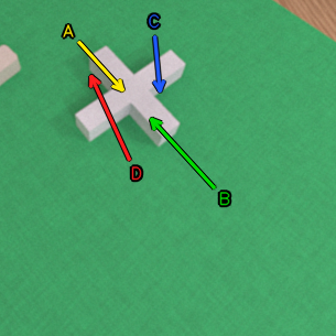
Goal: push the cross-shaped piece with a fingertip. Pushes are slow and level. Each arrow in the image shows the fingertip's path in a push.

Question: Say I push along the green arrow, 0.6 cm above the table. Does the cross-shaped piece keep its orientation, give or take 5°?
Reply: Yes
